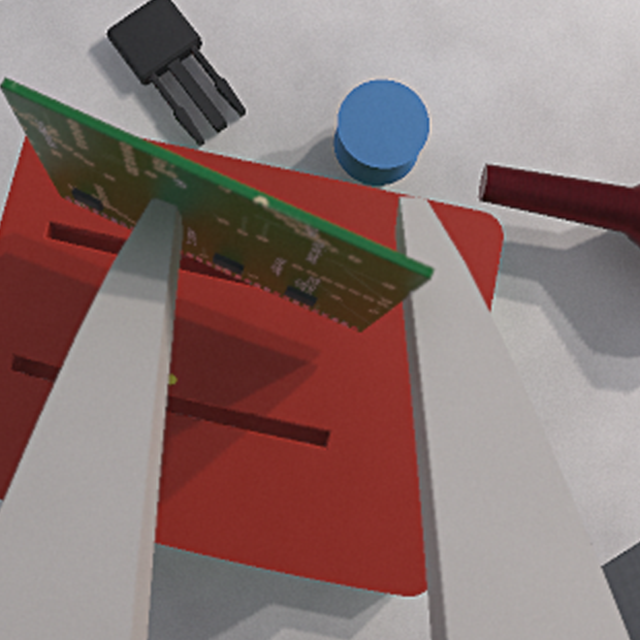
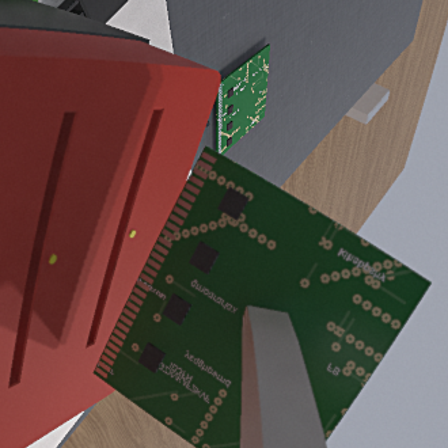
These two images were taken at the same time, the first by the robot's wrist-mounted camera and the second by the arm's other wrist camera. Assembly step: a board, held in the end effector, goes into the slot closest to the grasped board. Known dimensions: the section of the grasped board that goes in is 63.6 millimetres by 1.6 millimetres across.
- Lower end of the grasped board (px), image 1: (209, 261)
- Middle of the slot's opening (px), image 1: (198, 265)
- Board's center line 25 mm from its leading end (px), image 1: (210, 232)
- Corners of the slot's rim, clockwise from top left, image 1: (49, 222), (358, 292), (355, 308), (45, 237)
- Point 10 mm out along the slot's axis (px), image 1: (193, 257)
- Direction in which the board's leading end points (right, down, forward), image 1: [-0.09, 0.30, 0.95]
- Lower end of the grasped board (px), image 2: (145, 265)
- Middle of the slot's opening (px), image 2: (119, 237)
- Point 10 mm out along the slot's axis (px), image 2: (151, 255)
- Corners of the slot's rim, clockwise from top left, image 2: (154, 109), (163, 109), (94, 342), (86, 346)
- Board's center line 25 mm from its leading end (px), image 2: (231, 322)
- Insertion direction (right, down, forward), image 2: [-0.82, -0.51, 0.25]
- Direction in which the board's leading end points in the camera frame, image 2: [-0.82, -0.55, 0.17]
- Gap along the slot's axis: 9 mm
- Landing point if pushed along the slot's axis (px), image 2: (116, 248)
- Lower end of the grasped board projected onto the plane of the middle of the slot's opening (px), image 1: (213, 268)
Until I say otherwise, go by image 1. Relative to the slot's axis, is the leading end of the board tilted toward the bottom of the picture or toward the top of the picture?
Down
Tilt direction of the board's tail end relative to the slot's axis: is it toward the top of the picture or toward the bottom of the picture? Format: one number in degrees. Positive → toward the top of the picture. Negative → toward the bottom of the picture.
+2
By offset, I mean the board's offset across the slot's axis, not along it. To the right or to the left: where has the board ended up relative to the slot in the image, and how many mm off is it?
To the right, 3 mm
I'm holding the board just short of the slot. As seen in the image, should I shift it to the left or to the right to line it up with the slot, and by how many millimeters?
To the left, 3 mm
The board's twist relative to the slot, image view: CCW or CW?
CW
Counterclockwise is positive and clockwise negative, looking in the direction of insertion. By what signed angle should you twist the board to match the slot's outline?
+11°
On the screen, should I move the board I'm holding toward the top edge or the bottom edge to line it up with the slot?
top
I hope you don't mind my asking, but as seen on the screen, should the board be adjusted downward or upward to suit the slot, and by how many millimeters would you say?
Upward, 1 mm
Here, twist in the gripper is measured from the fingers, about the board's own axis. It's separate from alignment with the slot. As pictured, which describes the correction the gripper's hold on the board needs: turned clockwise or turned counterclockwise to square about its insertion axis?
It needs to be turned counterclockwise.
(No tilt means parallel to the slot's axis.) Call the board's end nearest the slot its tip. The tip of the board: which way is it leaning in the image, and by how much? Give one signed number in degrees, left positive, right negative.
5°
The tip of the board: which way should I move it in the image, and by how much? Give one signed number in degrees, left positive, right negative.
-5°
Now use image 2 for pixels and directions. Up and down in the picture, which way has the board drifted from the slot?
Down
